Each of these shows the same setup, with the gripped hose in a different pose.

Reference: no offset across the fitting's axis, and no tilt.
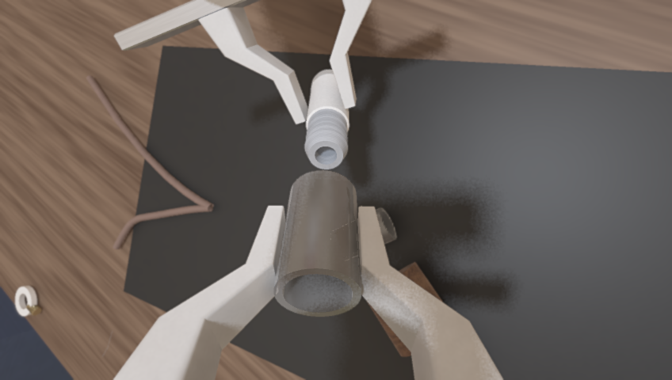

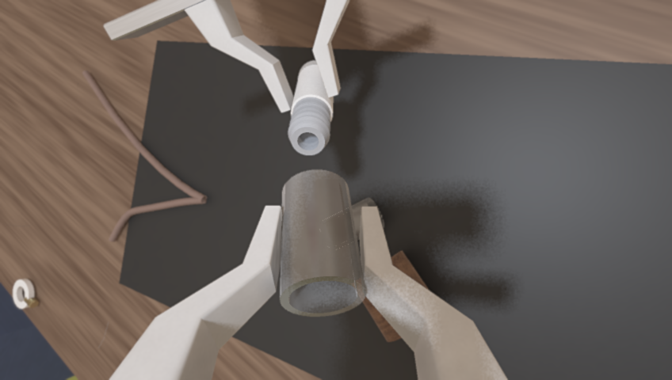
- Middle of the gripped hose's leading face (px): (315, 193)
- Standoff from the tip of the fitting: 2.73 cm
